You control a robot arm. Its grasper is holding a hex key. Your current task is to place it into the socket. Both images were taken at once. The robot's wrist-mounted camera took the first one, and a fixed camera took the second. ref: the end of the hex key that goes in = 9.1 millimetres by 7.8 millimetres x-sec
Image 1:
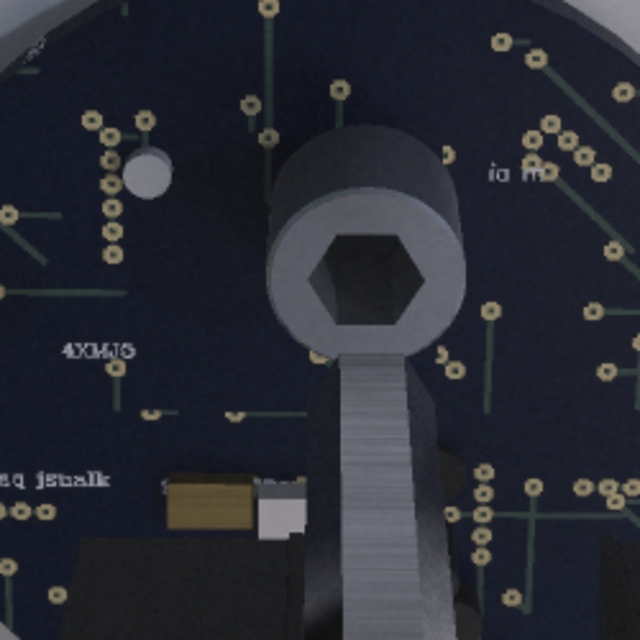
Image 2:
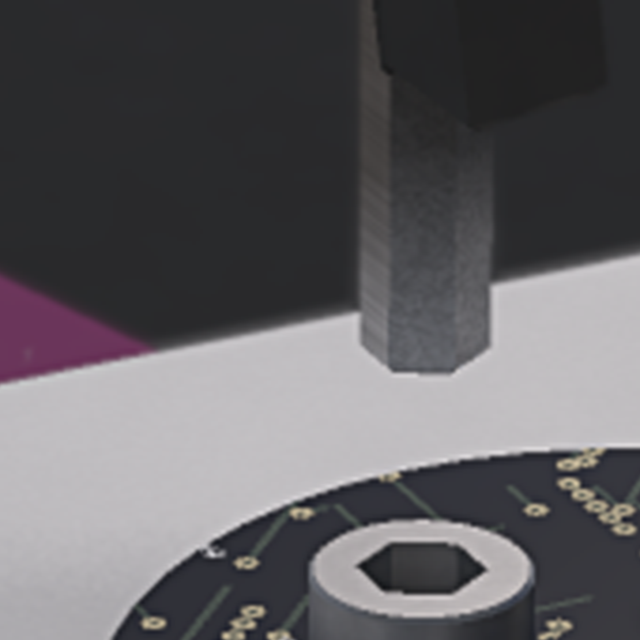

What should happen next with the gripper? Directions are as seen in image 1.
It's lined up and straight, so push it straight in.
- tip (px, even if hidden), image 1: (370, 397)
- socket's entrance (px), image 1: (366, 280)
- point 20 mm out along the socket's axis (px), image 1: (371, 424)
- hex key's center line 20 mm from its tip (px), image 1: (377, 576)
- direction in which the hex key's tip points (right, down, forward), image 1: [0.00, -0.31, 0.95]
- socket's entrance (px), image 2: (421, 568)
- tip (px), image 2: (424, 353)
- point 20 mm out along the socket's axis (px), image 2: (424, 307)
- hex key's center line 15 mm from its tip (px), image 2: (426, 150)
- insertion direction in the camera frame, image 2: [0.02, 0.87, 0.49]
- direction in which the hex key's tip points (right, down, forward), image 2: [0.03, 0.87, 0.49]
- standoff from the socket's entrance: 17 mm
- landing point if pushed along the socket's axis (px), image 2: (422, 568)
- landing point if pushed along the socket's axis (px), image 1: (366, 280)
